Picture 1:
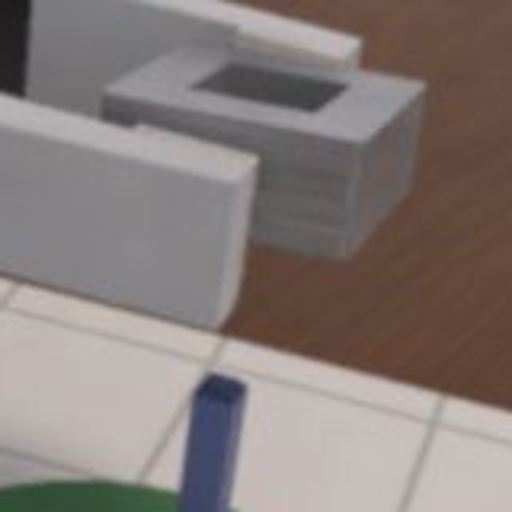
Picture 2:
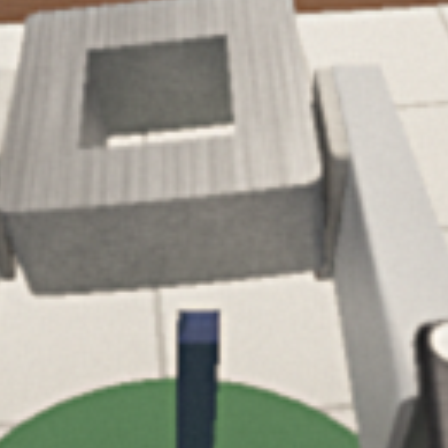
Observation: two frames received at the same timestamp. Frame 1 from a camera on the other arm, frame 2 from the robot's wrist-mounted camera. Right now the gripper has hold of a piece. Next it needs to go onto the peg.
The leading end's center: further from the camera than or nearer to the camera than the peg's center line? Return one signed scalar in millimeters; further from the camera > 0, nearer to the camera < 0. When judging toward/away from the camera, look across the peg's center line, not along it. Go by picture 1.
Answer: 3

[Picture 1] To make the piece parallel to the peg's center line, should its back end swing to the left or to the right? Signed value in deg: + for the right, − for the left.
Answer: 1
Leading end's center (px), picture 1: [257, 198]
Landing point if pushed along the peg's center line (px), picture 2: [173, 318]
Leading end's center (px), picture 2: [174, 179]
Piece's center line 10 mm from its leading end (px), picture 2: [163, 123]

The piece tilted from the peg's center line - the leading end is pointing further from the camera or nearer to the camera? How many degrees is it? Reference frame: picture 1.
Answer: 9 degrees nearer

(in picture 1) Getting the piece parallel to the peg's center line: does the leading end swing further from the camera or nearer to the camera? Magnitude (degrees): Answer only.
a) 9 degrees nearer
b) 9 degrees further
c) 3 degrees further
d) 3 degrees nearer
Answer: b
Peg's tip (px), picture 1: [222, 380]
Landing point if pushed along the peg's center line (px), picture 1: [231, 368]
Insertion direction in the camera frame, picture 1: [-0.11, 0.84, 0.53]
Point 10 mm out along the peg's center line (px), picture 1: [230, 321]

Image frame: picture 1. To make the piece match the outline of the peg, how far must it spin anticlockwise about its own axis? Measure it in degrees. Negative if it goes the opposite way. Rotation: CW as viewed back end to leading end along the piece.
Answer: -1
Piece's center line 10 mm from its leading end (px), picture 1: [266, 127]
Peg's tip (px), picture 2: [198, 319]
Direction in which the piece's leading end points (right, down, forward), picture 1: [-0.10, 0.92, 0.39]
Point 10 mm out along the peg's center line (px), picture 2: [200, 274]

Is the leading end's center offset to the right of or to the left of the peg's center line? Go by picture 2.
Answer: Left

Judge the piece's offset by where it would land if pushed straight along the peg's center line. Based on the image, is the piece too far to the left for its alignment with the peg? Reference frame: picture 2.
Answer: Yes
